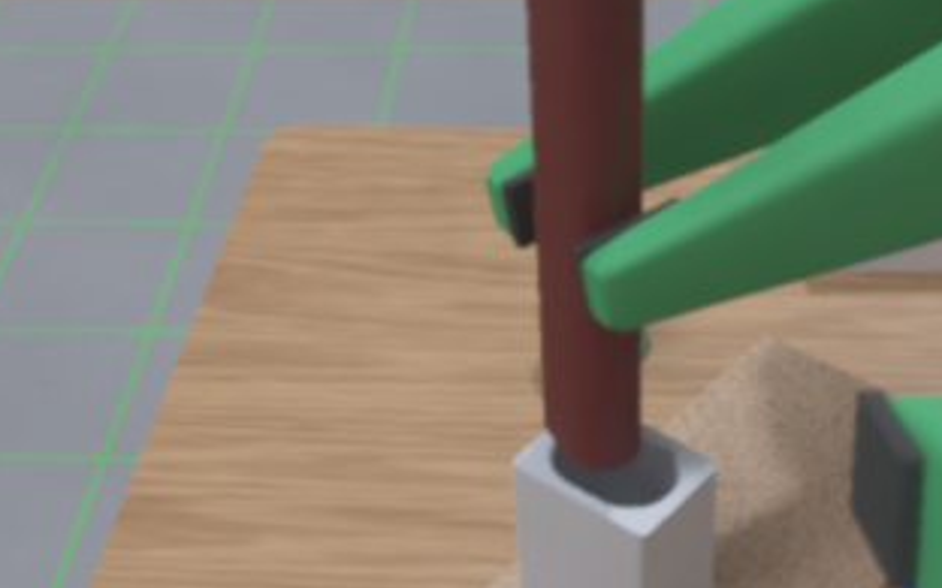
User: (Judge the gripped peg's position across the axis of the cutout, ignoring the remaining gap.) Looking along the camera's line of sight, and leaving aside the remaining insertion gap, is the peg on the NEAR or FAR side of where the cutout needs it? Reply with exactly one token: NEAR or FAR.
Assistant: FAR
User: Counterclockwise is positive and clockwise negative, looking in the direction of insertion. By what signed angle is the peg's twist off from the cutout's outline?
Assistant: -23°
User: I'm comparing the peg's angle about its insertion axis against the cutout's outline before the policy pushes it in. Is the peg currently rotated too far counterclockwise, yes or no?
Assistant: No.
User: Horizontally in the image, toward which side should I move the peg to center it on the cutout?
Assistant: The right.
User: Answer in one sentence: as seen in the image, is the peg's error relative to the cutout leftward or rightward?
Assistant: Its error is leftward.
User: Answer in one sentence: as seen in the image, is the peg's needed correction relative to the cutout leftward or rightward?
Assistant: Its needed correction is rightward.
